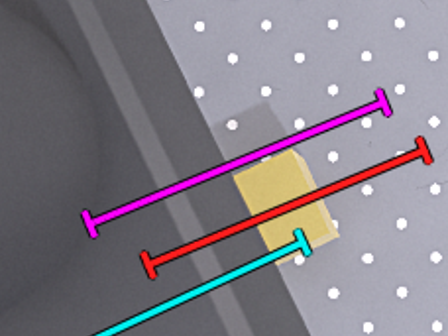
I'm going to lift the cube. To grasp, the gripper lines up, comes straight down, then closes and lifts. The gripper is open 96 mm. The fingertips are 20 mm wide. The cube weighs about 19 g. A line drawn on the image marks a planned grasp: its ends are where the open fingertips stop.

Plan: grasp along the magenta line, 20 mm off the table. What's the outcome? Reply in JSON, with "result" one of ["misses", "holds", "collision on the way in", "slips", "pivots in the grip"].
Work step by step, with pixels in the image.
Open fingertips: [89, 224] and [383, 102]
Way in: clear.
The fingers overlap it by 8 mm from their tips.
Width at the pads: 27 mm
Once gripped, the pads press on it head-on.
Weight: about 19 g
Center of mass: [275, 213], 12 mm horizontally from the middle of where it's gripped
The pads can hold that.
Answer: {"result": "holds"}
